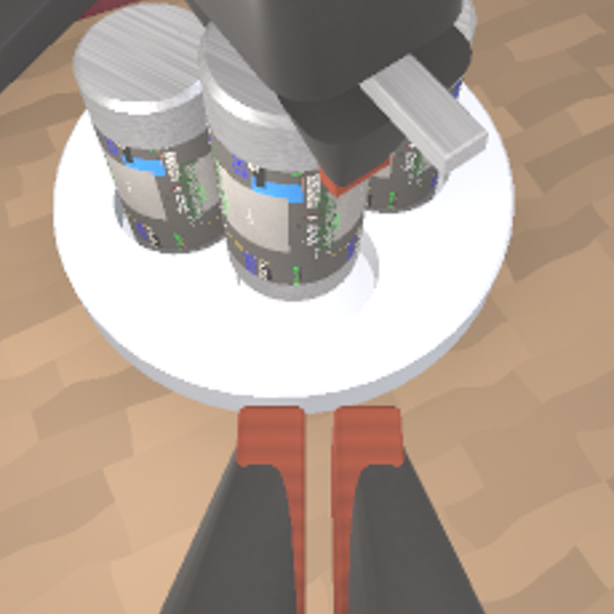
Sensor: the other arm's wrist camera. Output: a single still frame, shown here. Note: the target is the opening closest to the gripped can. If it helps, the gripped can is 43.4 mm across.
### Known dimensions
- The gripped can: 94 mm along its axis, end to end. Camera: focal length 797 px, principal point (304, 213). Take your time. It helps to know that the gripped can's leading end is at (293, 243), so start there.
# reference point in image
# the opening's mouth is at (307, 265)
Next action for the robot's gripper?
Move the gripped can 5 mm to the right and 3 mm further from the camera. Then slide it straight in.
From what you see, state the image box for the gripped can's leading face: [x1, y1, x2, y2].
[233, 193, 352, 298]
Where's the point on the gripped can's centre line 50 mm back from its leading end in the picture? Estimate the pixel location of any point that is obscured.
(292, 157)
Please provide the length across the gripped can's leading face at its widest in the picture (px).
119 px
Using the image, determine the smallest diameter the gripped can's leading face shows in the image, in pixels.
104 px
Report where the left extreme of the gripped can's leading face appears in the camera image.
(233, 244)
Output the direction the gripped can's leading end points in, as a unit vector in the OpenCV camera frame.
[-0.01, 0.51, 0.86]
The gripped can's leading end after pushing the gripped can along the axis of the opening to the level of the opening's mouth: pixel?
(294, 272)
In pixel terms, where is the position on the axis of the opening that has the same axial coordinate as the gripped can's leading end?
(307, 235)
